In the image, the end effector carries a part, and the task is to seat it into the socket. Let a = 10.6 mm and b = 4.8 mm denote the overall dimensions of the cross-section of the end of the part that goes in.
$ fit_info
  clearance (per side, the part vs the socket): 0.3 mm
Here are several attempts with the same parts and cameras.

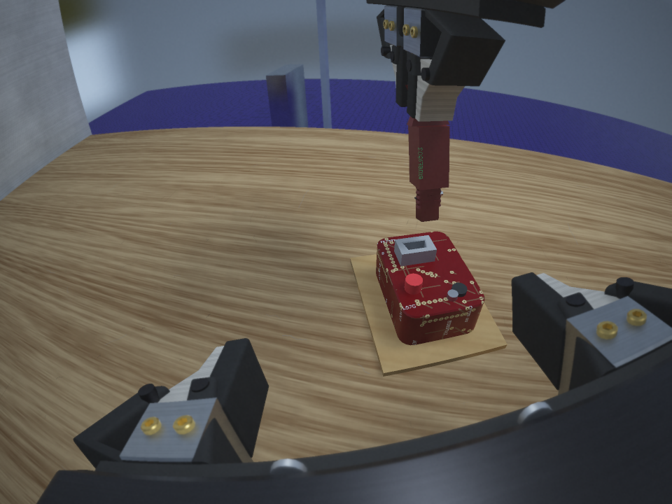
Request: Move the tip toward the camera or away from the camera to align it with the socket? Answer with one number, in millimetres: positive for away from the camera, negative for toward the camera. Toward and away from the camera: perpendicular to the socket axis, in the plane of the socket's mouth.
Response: -2
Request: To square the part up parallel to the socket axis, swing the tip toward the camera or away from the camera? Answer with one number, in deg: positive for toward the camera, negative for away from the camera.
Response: -11.8
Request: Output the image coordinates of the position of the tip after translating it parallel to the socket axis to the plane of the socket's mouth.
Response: (424, 243)

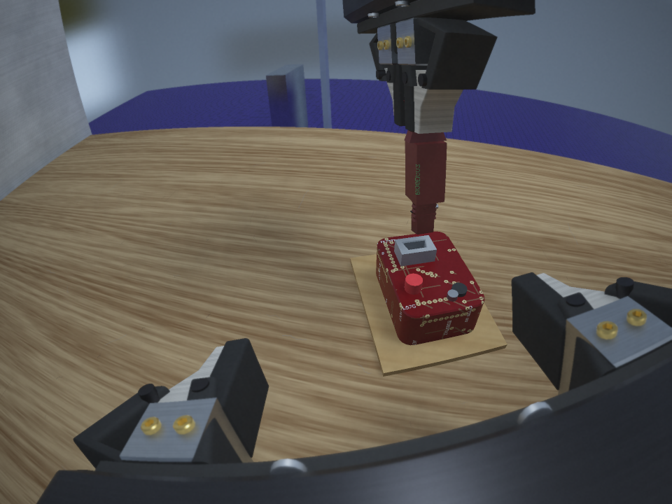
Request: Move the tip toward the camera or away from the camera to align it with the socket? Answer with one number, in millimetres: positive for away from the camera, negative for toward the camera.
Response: -1
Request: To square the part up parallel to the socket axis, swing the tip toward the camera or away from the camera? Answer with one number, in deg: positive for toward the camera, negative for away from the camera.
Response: -9.1
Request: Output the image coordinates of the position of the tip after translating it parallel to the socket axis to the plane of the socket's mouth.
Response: (421, 243)

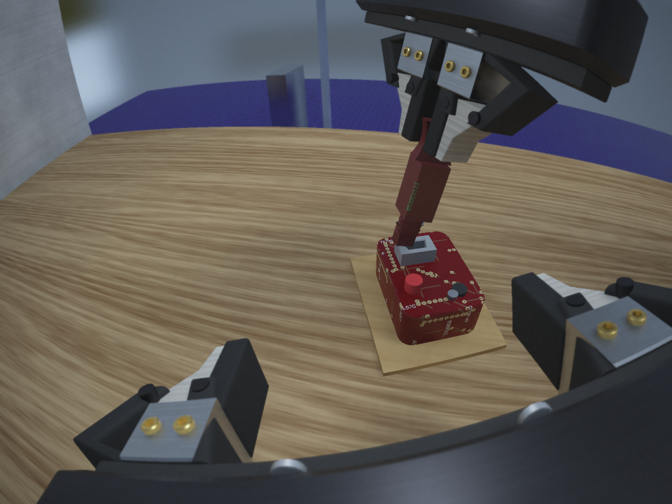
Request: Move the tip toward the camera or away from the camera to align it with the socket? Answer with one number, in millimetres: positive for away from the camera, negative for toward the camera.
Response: 2
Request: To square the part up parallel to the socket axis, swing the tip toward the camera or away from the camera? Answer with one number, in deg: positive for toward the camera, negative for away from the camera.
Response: -6.7
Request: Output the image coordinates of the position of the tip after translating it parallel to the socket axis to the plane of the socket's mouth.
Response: (402, 245)

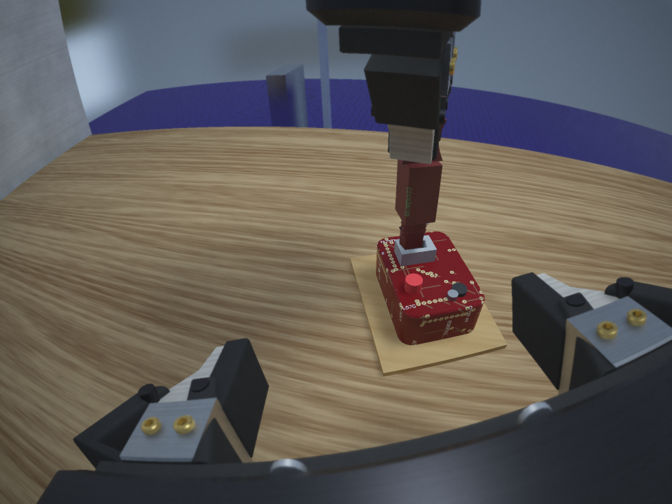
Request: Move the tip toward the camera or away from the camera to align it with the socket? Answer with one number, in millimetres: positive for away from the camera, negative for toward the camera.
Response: 7
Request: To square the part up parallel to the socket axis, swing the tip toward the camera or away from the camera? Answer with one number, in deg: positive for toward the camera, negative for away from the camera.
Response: -0.1
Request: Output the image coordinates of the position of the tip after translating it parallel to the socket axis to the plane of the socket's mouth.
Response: (410, 253)

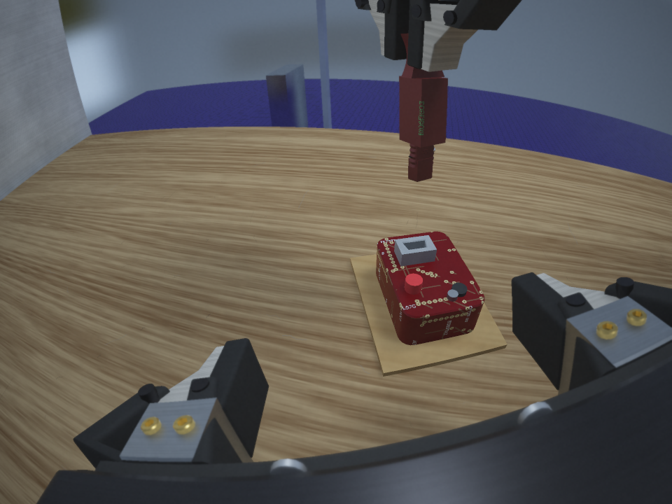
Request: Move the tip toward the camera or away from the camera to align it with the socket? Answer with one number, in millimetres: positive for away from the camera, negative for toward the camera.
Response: -1
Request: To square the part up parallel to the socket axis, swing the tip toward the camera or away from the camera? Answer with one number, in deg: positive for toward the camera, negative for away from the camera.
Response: -6.3
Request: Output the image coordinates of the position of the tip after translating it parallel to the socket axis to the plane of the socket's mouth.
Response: (414, 242)

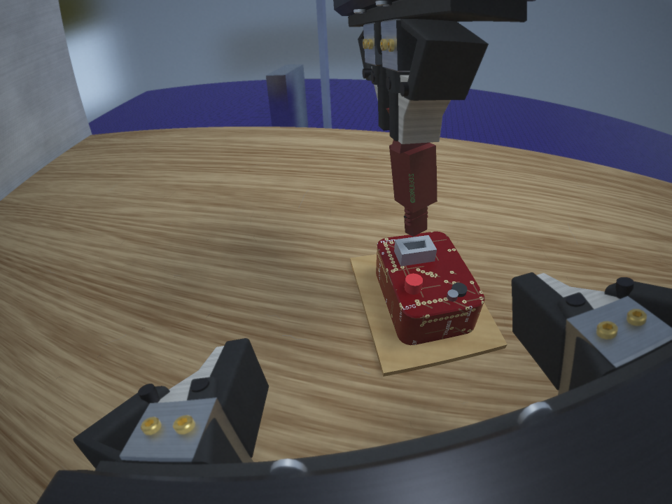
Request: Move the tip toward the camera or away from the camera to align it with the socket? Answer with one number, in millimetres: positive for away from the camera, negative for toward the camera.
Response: 0
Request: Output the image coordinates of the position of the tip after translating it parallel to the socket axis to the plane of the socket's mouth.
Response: (415, 244)

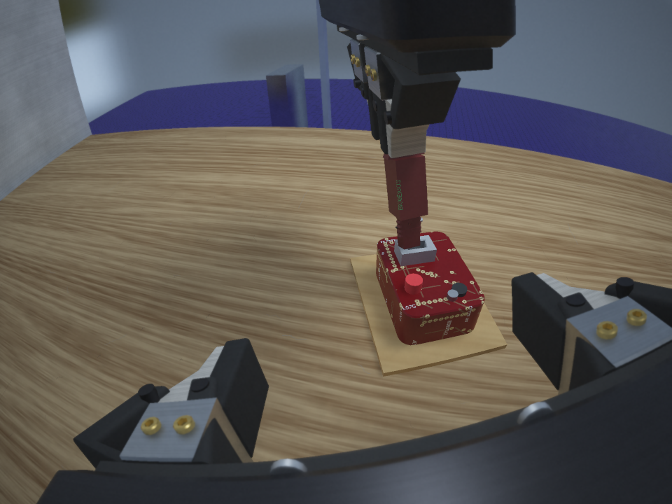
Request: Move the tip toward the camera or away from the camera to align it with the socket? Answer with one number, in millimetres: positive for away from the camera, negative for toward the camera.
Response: 3
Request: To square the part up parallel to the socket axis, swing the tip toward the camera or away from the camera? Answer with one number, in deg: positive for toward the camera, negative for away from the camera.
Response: -11.6
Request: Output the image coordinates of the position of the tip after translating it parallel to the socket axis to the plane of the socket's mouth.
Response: (410, 247)

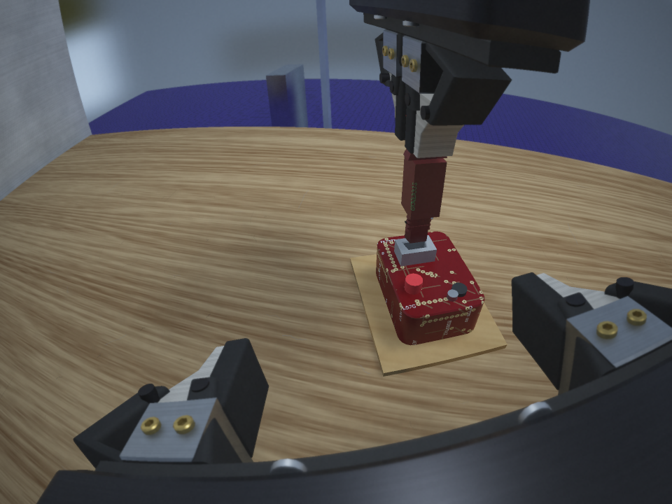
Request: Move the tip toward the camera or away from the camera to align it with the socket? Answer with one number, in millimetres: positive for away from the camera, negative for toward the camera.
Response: 0
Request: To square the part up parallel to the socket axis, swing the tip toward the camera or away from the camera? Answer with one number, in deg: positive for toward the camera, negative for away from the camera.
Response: 0.0
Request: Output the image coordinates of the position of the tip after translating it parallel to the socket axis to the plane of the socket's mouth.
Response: (415, 244)
